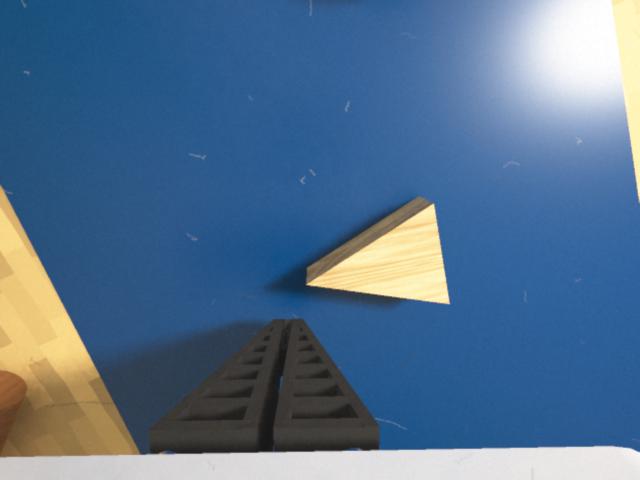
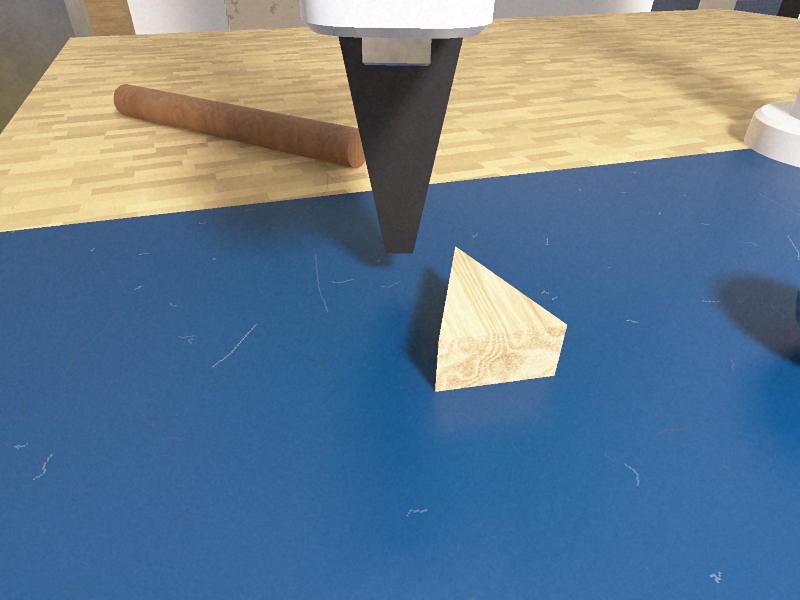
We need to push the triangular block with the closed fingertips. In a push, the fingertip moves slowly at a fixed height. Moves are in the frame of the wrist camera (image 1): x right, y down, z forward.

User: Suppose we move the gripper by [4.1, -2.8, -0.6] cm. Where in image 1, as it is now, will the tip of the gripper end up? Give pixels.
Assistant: [399, 259]

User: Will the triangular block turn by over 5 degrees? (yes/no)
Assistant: yes

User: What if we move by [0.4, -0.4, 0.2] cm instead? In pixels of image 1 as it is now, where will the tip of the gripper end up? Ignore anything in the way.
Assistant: [300, 319]

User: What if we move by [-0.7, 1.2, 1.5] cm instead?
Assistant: [273, 352]

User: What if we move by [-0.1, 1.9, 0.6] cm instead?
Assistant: [287, 374]

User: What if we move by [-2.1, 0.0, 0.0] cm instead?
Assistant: [232, 330]

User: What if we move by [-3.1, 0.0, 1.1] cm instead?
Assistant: [214, 325]
